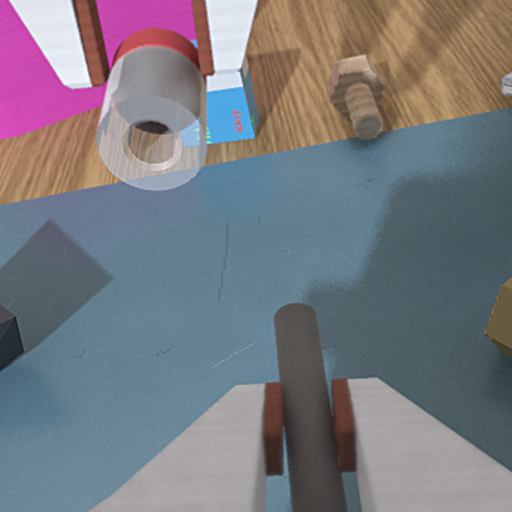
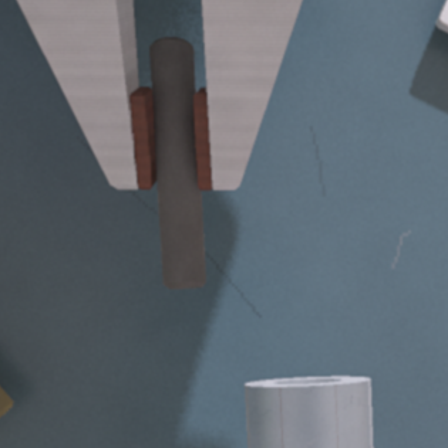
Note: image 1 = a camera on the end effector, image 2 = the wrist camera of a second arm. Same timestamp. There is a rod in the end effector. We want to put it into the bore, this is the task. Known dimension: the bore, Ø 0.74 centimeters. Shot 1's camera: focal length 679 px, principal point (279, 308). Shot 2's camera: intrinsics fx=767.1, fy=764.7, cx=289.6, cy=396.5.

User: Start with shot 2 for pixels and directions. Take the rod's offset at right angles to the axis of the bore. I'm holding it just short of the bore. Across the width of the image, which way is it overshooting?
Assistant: To the left.
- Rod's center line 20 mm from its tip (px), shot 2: (177, 162)
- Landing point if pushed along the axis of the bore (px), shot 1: (287, 257)
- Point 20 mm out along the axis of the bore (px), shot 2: (300, 226)
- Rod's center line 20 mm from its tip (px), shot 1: (307, 414)
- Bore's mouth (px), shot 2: (307, 381)
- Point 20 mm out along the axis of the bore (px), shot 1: (143, 227)
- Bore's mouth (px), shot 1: (152, 145)
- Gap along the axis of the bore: 14.4 mm
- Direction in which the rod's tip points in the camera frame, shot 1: [-0.08, -0.71, 0.70]
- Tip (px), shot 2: (185, 287)

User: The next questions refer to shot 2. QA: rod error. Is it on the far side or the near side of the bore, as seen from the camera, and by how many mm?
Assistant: Far side, 26.4 mm
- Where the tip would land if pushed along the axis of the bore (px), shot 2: (189, 376)
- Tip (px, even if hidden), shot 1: (294, 314)
